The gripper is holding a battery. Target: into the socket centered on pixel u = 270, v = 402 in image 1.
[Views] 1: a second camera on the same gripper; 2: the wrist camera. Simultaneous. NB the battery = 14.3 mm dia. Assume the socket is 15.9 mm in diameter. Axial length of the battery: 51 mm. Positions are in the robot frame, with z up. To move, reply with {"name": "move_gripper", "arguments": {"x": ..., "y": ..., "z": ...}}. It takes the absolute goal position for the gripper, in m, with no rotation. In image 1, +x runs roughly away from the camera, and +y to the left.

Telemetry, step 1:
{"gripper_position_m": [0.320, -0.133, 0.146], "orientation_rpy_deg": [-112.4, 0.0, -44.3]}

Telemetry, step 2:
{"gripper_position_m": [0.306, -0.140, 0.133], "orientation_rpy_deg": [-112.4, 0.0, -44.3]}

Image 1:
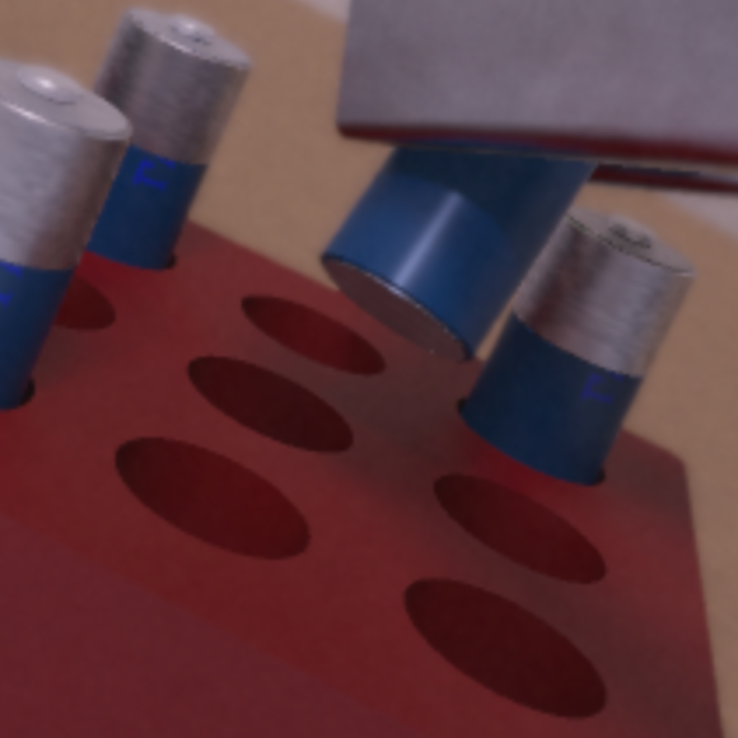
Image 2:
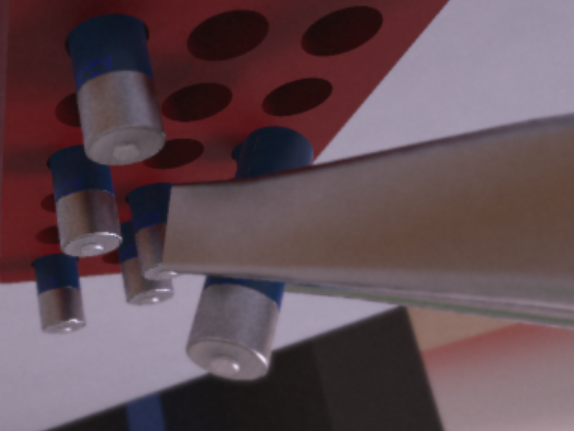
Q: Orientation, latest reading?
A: [-112.4, 0.0, -44.3]
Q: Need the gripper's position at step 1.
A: [0.320, -0.133, 0.146]
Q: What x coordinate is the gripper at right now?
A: 0.306 m
